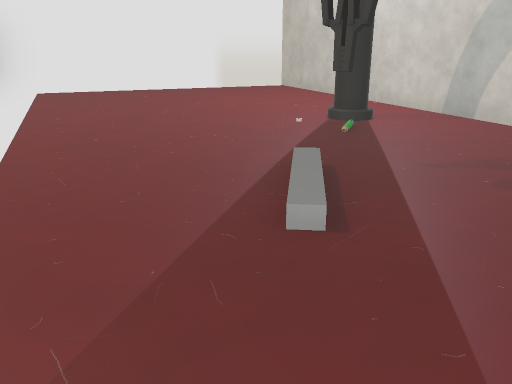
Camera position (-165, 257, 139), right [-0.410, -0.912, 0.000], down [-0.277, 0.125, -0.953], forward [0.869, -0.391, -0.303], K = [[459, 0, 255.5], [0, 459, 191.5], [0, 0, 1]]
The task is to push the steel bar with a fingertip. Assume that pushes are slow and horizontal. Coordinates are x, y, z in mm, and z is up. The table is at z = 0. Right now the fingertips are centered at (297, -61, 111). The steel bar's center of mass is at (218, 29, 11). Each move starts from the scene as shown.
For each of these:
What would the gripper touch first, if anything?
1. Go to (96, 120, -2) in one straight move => The steel bar
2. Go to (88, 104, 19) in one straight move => Nothing
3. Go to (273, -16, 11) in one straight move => The steel bar
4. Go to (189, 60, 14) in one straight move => The steel bar
